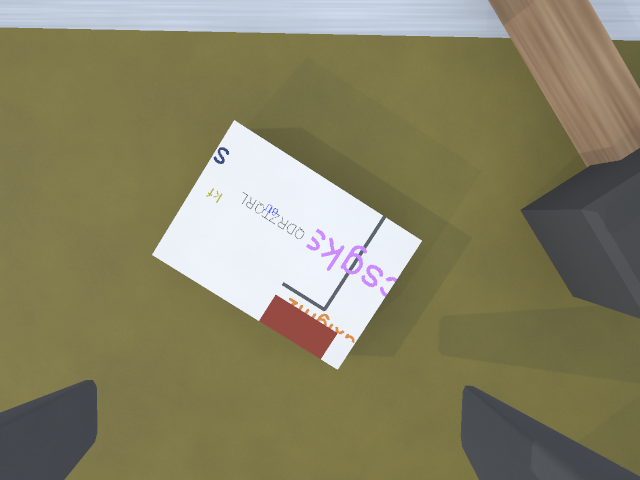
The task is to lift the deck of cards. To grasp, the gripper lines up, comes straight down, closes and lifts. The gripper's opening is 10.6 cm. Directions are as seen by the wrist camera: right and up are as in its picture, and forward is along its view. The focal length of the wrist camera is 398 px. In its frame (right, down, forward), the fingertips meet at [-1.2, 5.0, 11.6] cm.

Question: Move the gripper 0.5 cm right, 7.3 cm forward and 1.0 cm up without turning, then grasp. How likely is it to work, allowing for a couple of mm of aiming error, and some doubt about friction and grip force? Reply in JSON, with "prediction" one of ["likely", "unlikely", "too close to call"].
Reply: {"prediction": "unlikely"}

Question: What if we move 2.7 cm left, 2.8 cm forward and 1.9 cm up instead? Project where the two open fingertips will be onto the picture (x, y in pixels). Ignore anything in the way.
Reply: [66, 322] and [360, 327]

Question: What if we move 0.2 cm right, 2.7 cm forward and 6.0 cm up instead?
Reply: [144, 210] and [439, 215]

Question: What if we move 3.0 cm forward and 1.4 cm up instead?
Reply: [142, 336] and [432, 341]
